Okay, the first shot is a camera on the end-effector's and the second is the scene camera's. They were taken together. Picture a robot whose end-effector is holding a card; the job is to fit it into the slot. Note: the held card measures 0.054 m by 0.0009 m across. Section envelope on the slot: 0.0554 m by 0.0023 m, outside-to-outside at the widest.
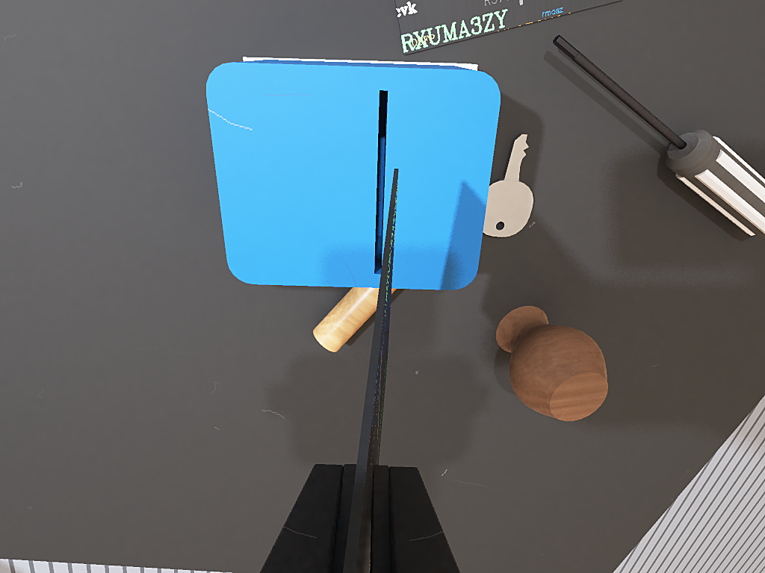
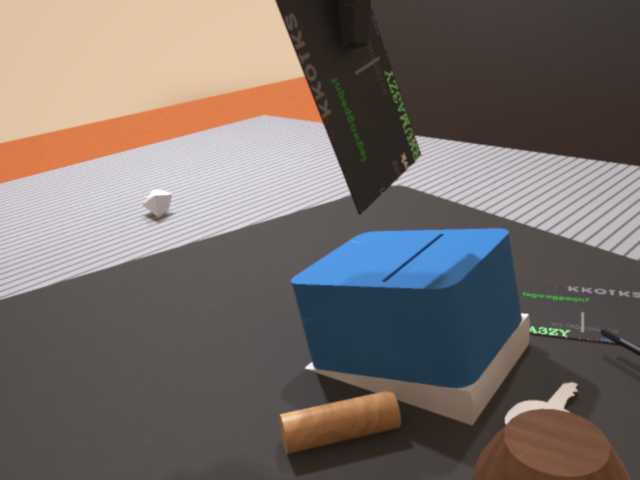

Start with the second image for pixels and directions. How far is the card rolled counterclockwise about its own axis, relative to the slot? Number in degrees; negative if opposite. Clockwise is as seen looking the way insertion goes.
0
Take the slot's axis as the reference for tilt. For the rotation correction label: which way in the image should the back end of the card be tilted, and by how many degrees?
Right, 8°
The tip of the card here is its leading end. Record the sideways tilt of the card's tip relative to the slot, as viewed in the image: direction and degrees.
Right, 8°
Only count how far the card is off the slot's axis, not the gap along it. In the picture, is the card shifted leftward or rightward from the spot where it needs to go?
It's shifted leftward.
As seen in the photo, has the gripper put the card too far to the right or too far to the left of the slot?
It has put it too far to the left.
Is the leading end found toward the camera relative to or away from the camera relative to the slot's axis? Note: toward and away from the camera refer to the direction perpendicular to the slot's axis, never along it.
Toward
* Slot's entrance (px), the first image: (380, 190)
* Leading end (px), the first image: (390, 275)
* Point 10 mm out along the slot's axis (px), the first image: (380, 200)
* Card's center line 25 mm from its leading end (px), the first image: (383, 349)
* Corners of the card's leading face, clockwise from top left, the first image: (393, 174), (398, 174), (387, 353), (384, 352)
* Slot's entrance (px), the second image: (415, 256)
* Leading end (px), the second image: (392, 183)
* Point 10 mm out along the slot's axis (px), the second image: (410, 234)
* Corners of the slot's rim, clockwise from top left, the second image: (380, 281), (440, 234), (444, 233), (385, 281)
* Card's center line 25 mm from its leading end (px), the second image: (371, 125)
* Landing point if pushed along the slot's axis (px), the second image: (409, 265)
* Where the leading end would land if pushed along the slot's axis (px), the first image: (388, 224)
